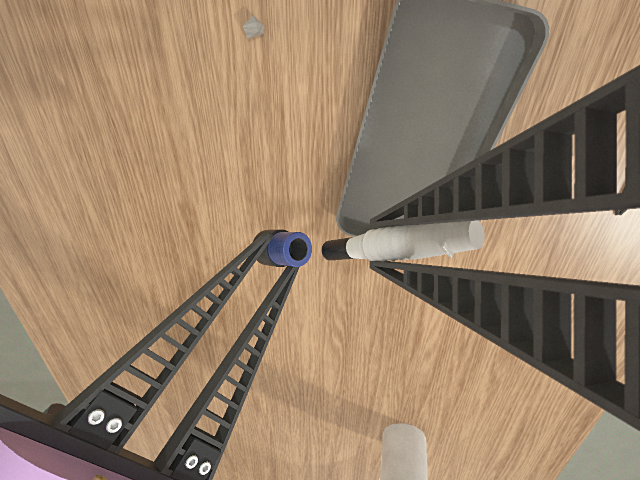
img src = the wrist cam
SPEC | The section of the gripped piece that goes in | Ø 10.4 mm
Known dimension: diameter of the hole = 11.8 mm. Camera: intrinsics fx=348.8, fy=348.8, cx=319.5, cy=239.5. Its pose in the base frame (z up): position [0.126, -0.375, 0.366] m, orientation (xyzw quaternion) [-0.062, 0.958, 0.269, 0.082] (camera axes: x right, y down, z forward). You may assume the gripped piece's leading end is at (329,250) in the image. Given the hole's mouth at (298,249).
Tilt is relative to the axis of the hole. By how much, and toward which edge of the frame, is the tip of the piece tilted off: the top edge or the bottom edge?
6° toward the bottom edge
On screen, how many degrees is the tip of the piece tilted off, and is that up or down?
6°, down
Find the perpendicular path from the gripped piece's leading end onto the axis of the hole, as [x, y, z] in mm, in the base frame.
[4.8, -1.9, 4.5]
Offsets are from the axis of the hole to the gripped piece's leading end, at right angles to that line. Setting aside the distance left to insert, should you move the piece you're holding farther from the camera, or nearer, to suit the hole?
Nearer
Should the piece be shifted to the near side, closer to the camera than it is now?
Yes
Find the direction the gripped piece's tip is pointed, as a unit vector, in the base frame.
[0.67, 0.54, -0.50]
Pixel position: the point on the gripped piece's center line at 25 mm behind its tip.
(363,246)
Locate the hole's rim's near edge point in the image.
(289,248)
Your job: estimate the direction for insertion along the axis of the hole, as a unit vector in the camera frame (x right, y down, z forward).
[-0.61, -0.01, 0.79]
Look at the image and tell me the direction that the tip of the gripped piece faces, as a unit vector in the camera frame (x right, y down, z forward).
[-0.60, 0.09, 0.79]
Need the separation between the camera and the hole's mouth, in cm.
19.1 cm
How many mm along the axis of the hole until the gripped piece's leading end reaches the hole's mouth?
18 mm
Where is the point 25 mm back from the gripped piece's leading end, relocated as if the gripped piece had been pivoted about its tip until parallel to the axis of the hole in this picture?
(363,252)
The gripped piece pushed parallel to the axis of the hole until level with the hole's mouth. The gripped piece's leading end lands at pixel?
(308,249)
